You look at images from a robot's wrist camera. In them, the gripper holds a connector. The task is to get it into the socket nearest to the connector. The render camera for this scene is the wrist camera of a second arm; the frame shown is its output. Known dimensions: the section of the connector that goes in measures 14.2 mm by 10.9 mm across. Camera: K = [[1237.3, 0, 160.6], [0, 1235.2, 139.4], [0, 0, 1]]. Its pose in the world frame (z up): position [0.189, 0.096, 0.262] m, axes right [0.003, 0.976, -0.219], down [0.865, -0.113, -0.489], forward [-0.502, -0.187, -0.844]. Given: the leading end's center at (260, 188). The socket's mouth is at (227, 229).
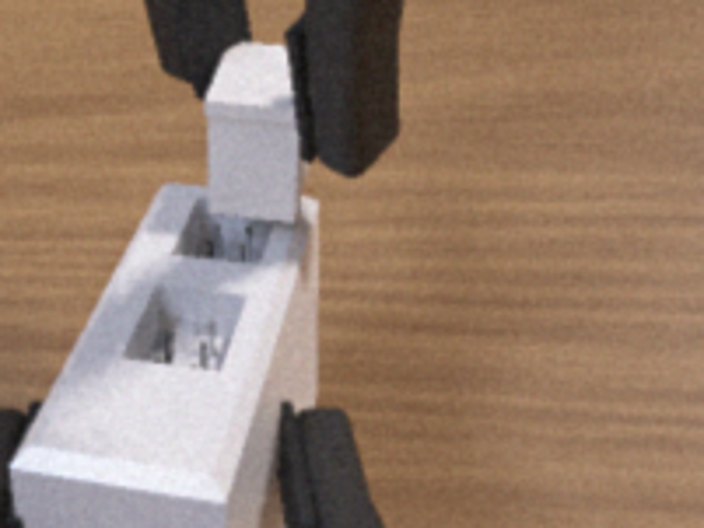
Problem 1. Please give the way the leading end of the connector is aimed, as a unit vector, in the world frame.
[0.48, -0.18, -0.86]
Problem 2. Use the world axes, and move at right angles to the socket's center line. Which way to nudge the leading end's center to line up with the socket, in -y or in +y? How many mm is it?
-y, 4 mm
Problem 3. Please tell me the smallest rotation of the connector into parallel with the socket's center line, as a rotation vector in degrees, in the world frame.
[1, -3, 1]
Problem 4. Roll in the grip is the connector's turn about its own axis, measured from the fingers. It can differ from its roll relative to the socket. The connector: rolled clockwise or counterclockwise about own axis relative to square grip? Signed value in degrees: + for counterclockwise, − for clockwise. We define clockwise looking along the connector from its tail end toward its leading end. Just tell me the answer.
+29
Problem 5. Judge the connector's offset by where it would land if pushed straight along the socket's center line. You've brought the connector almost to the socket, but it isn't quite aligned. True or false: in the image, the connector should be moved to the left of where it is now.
True
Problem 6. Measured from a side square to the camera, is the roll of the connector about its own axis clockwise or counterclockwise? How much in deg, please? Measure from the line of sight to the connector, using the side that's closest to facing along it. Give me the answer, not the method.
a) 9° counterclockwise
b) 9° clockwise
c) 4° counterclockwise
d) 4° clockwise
b
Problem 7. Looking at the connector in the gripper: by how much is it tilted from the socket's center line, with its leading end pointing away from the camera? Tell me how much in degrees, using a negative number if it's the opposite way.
+4
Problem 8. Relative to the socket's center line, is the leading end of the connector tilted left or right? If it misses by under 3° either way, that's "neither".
neither
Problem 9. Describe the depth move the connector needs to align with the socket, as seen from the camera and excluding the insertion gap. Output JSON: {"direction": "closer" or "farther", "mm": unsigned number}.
{"direction": "closer", "mm": 4}
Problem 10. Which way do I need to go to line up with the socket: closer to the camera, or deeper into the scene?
Closer to the camera.
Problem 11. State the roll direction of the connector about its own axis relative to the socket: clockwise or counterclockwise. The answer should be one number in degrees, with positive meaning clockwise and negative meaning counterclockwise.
-2
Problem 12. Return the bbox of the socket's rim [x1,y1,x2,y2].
[170, 196, 281, 264]
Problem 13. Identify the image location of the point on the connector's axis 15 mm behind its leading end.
(263, 88)
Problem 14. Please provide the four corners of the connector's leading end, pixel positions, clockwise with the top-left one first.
(229, 155), (309, 164), (294, 224), (208, 214)
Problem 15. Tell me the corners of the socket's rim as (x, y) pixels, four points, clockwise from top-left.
(198, 196), (281, 204), (259, 264), (170, 254)
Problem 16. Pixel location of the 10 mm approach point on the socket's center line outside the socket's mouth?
(225, 161)
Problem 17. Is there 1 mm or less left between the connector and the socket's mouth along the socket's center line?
no
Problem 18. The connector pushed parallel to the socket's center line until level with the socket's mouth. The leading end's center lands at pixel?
(261, 213)
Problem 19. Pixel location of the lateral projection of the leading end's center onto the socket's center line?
(226, 203)
